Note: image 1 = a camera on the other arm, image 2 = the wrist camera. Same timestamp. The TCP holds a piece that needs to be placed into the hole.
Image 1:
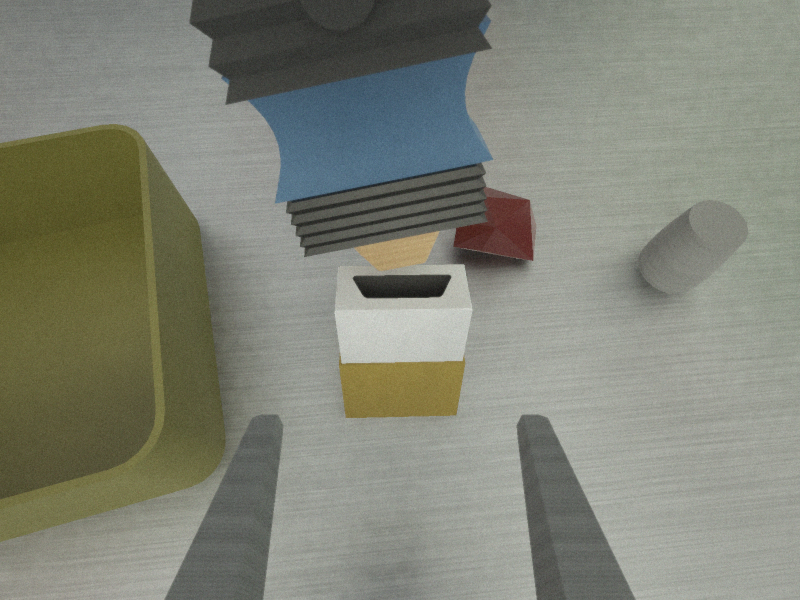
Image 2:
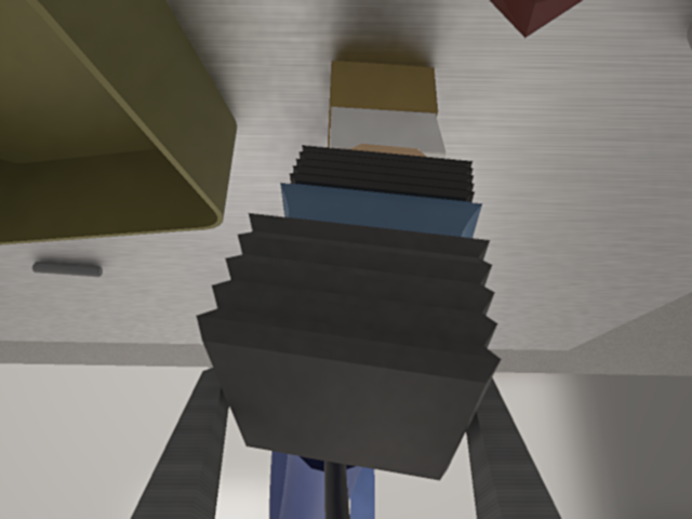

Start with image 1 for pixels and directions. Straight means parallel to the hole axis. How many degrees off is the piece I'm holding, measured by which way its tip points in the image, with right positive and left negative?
10°
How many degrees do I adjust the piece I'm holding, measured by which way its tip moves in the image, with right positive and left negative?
-10°
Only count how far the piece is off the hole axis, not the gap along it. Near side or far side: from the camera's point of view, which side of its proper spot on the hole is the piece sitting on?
Far side
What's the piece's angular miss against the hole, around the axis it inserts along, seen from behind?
4 degrees counterclockwise
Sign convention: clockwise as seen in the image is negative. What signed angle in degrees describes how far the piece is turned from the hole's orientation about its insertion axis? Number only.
4
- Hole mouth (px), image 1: x=402, y=286
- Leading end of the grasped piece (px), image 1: x=401, y=260
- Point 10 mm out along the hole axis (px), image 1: x=403, y=263
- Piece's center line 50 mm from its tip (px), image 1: x=369, y=114
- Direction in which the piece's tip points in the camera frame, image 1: [0.16, 0.68, 0.72]
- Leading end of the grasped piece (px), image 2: x=388, y=153
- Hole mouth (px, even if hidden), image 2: x=384, y=172
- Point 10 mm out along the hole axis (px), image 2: x=386, y=189
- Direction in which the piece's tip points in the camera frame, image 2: [0.17, -0.71, 0.69]
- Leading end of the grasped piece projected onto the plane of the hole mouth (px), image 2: x=388, y=150
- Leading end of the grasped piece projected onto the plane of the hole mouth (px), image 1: x=401, y=265
